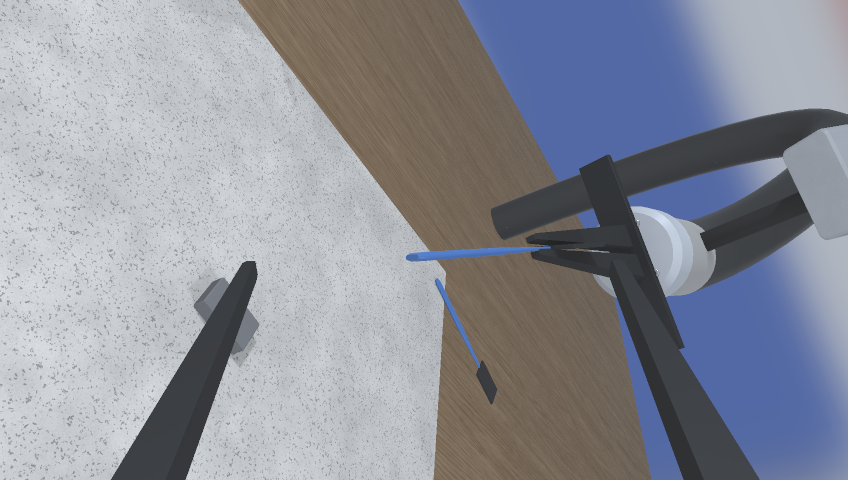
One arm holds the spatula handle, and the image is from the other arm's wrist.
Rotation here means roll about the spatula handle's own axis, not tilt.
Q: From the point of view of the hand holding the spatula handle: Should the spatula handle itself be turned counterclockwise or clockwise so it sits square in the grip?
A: clockwise

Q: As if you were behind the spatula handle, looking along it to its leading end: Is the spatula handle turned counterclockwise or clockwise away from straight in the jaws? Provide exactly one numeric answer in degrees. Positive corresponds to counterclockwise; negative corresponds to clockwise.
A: 18

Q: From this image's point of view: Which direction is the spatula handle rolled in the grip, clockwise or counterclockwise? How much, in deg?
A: 18° clockwise

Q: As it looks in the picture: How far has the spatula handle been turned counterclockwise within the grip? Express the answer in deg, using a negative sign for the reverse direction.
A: -18
